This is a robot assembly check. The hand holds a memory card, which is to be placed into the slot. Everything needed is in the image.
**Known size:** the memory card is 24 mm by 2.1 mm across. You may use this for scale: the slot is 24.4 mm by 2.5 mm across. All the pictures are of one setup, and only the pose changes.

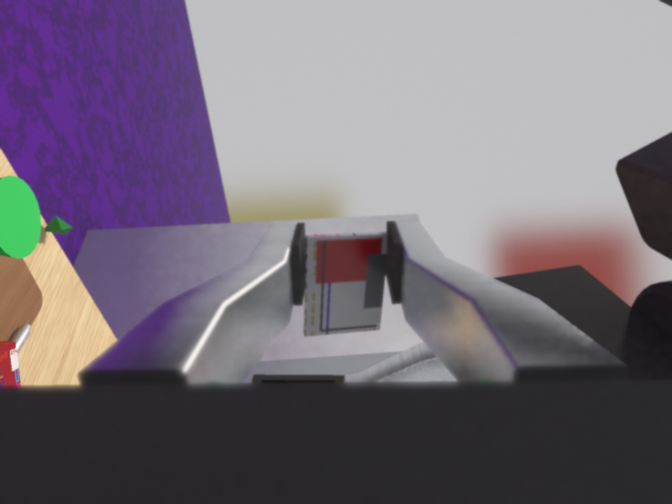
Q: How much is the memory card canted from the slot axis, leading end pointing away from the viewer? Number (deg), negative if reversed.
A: 0.2

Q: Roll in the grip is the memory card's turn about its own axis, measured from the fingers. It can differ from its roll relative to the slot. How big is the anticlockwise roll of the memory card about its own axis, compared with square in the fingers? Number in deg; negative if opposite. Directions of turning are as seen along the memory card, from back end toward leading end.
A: 14.9

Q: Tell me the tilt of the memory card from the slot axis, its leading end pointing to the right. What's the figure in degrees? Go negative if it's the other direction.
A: -3.1

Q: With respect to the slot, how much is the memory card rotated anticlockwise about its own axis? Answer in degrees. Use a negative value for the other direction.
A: 14.9

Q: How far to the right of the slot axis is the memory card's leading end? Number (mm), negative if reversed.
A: 14.3

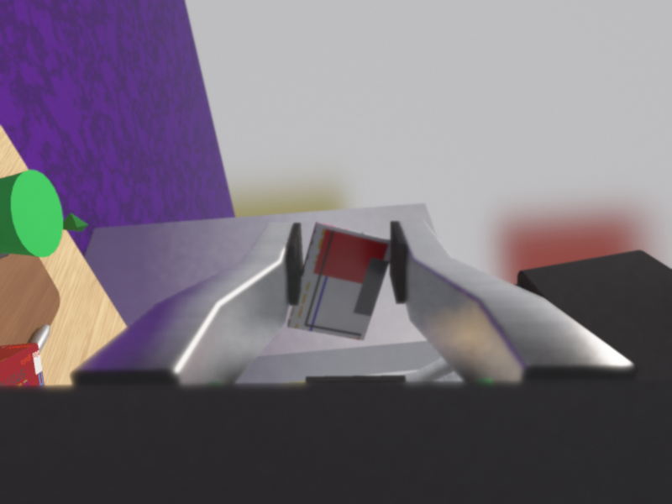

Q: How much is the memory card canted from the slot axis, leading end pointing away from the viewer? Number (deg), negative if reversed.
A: -10.0

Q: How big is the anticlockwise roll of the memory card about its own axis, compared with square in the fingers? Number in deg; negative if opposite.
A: 14.0

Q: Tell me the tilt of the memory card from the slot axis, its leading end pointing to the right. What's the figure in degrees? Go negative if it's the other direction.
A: -18.1

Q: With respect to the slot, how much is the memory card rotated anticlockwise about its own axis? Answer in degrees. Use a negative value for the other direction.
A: 12.4

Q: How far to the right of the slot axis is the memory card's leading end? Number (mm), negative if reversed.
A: -8.5

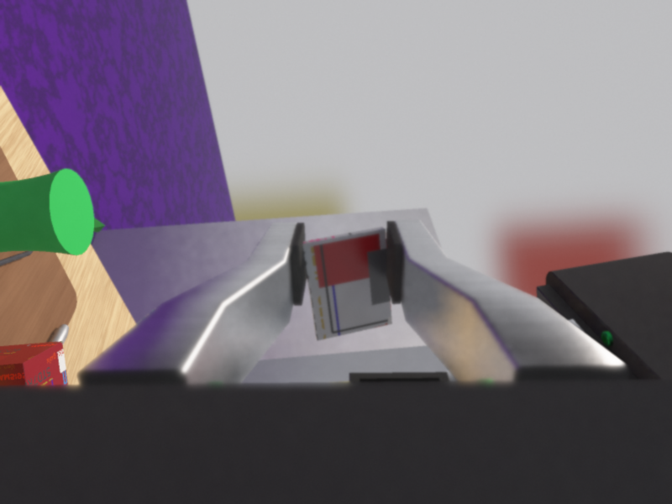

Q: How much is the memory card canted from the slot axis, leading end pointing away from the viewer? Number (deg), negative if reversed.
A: 1.3

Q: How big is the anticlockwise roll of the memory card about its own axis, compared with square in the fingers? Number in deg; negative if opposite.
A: 14.1

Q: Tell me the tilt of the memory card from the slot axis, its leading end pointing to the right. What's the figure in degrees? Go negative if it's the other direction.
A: 4.7

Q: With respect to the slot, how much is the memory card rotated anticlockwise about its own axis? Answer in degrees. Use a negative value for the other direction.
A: 14.1

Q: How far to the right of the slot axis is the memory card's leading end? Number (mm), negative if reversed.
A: -14.0

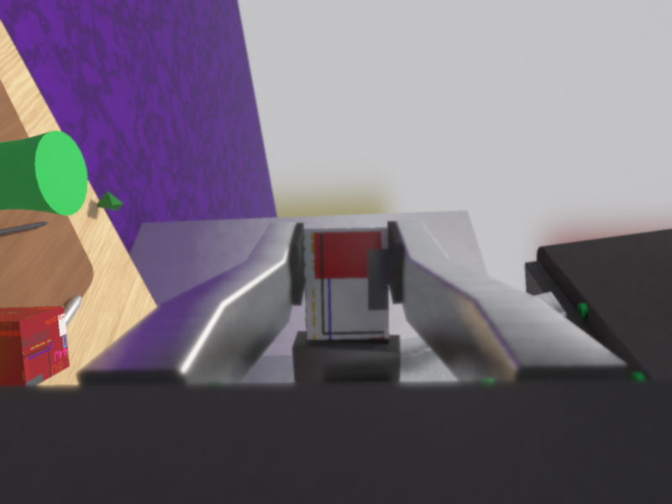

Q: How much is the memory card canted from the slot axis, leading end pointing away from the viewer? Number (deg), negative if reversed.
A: -18.1

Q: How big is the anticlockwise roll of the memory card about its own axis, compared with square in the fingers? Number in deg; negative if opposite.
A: 3.1

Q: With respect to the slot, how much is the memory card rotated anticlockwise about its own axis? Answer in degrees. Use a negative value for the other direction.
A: 8.8

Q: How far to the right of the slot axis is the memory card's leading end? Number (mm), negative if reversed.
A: 0.1

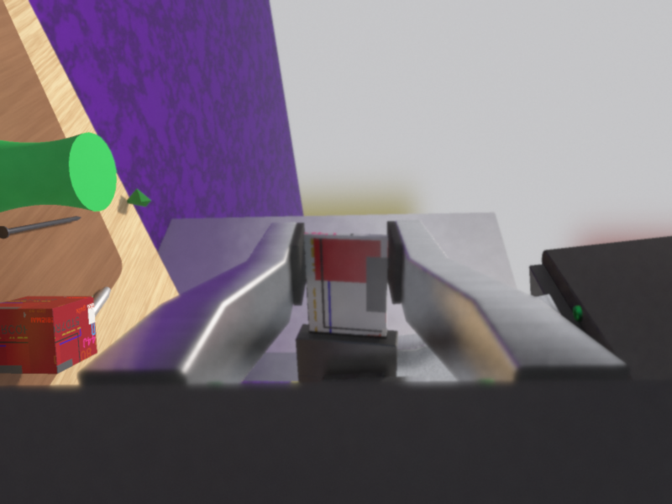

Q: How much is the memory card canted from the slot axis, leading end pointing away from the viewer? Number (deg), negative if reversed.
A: 0.0

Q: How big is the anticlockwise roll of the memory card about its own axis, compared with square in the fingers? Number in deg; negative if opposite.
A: -9.2

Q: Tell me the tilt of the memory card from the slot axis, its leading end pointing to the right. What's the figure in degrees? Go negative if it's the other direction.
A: 0.0

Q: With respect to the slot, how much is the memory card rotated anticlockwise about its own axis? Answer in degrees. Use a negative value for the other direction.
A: 0.0

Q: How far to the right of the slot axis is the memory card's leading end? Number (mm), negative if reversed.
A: 0.0

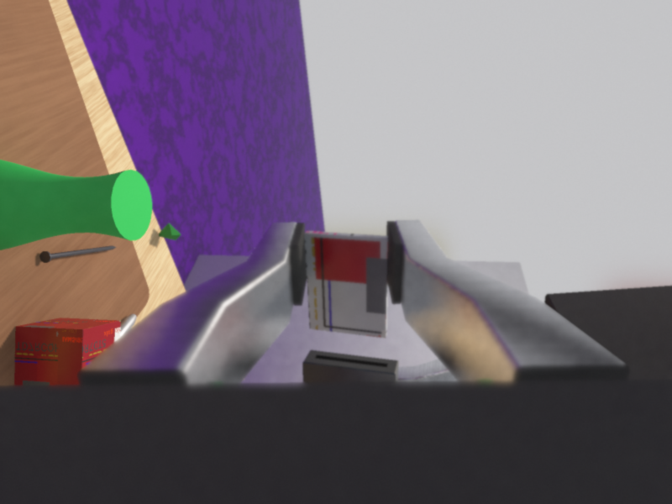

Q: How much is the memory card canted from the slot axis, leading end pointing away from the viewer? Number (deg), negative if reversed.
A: 5.5

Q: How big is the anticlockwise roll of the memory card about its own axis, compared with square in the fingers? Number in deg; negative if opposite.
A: -13.9

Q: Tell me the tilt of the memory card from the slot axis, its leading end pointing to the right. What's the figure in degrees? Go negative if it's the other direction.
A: 1.2

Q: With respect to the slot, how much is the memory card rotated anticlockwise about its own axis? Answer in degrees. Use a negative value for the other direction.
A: -1.1

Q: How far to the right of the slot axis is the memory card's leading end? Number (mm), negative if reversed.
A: -1.1

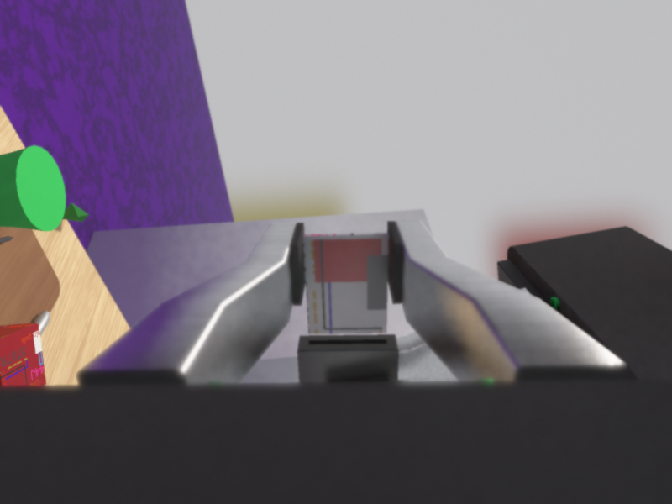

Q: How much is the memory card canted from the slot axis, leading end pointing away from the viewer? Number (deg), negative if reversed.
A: 0.0

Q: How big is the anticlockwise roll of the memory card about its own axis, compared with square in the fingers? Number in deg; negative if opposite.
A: 0.0

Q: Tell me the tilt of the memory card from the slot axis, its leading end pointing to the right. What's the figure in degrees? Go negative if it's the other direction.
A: 0.0

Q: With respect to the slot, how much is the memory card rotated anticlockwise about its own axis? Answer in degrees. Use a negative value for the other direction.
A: 0.0

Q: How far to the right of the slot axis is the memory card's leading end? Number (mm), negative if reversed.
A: 0.0

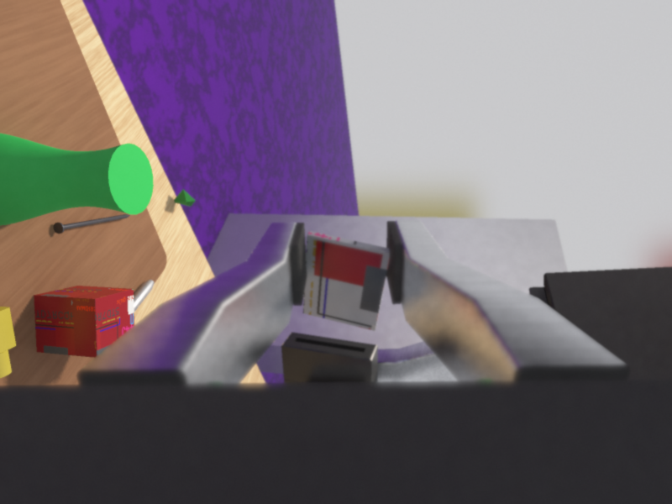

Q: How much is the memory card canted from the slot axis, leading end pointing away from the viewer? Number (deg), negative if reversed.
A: 16.6

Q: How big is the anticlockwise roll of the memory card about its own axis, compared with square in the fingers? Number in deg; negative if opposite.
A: -13.9

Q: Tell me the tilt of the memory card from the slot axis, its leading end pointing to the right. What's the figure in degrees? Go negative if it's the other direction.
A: -5.6

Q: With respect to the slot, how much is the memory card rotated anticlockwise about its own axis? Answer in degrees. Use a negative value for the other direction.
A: 3.6

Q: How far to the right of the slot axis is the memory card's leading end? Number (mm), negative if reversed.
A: 3.6
